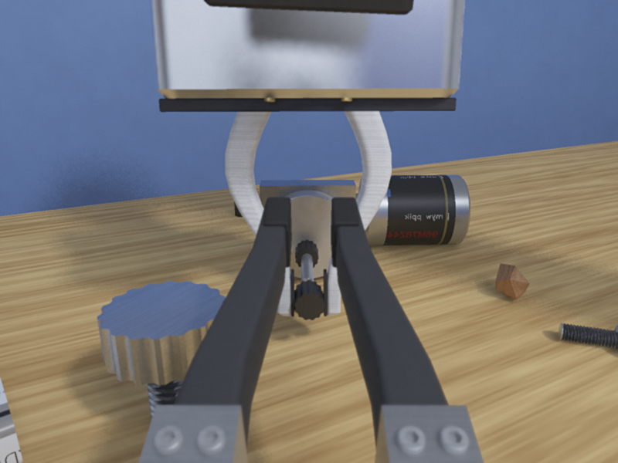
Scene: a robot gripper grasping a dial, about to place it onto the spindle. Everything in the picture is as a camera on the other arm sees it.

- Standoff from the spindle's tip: 22.7 mm
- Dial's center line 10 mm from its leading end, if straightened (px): (308, 301)
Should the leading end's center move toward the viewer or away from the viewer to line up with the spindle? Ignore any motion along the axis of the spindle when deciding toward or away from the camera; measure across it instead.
Away
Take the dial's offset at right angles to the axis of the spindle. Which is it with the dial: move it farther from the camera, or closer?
Move it farther from the camera, 5.3 mm.
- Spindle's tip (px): (307, 283)
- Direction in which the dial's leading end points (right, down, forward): [-0.06, -0.32, 0.95]
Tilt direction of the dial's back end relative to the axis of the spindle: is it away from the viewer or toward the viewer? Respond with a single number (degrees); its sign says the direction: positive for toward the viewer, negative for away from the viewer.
0
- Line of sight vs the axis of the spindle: 25 degrees
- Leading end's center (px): (308, 293)
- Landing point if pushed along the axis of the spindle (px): (307, 275)
